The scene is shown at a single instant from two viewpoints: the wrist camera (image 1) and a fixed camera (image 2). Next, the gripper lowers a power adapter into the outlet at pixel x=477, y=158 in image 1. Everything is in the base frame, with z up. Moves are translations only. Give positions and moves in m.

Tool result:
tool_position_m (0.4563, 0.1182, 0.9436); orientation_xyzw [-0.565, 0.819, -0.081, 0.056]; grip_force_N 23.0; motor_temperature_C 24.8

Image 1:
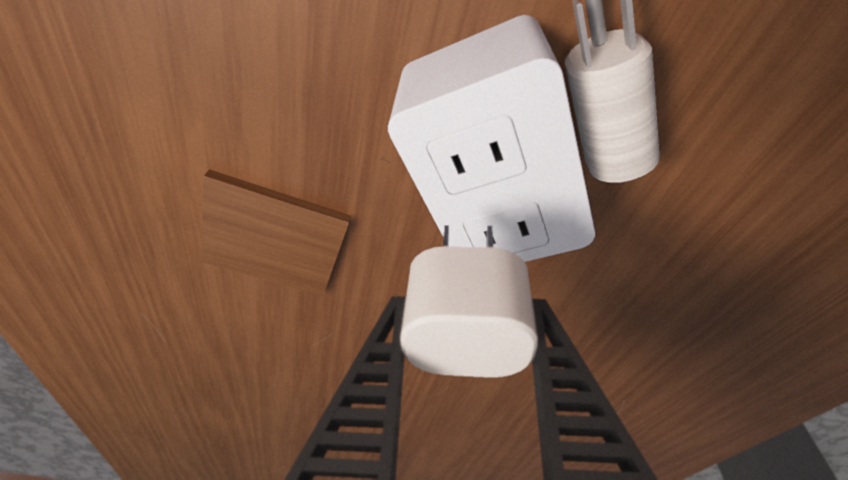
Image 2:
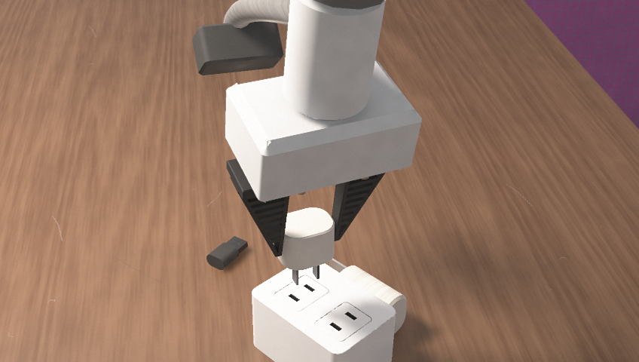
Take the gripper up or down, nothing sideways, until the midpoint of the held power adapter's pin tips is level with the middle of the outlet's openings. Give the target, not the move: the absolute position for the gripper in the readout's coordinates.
(0.4563, 0.1182, 0.9223)
